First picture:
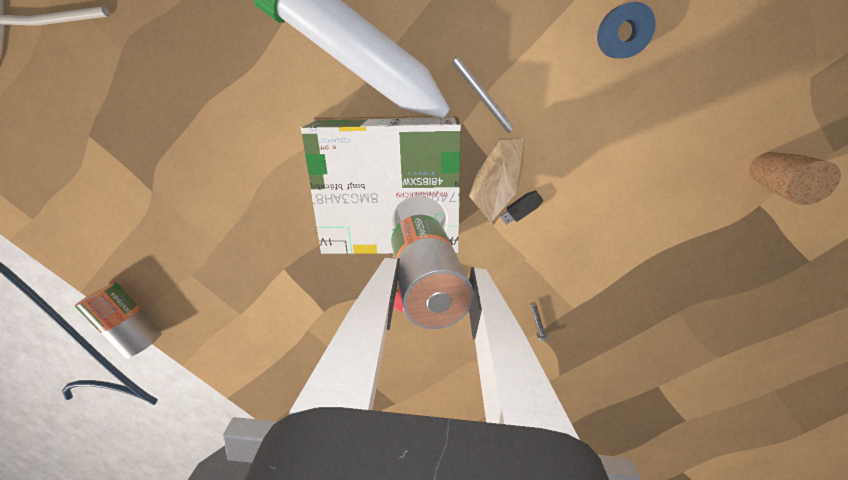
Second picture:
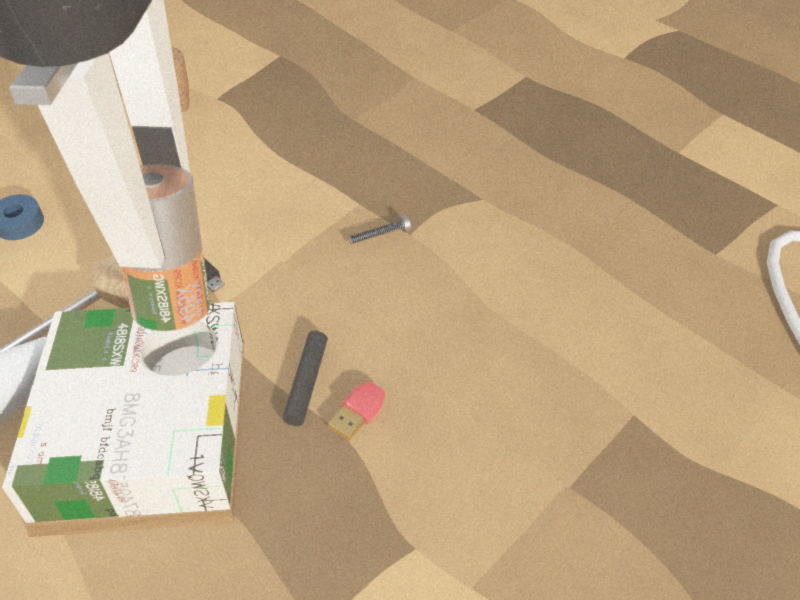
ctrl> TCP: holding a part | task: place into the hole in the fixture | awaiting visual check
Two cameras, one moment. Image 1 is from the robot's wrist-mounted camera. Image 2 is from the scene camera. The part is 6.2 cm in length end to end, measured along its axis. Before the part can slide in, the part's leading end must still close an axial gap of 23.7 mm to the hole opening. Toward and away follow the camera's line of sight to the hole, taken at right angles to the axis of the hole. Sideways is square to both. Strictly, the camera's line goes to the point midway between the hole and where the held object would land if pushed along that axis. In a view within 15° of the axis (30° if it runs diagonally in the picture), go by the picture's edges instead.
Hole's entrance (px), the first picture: (420, 221)
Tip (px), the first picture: (418, 239)
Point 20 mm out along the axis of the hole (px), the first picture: (419, 234)
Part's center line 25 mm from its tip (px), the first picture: (425, 260)
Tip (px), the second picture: (171, 308)
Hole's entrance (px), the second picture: (178, 344)
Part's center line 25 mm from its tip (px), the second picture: (163, 260)
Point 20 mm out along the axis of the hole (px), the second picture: (169, 314)
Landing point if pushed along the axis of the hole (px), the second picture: (182, 344)
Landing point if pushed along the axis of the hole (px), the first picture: (419, 223)

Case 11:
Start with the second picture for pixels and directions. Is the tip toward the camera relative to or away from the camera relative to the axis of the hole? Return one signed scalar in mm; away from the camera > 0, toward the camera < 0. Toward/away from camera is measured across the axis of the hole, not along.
-0.8

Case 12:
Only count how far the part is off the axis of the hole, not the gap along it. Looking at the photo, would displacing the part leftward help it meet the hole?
Yes

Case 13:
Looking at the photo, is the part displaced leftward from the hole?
No

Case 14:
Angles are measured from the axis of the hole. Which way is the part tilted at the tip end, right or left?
Left

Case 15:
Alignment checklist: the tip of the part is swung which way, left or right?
left

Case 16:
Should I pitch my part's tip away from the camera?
Yes.

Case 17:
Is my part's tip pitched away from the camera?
No.

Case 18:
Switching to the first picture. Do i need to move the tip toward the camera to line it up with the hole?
Yes

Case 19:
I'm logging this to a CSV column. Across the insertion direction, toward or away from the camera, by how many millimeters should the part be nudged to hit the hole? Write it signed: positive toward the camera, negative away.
1.7
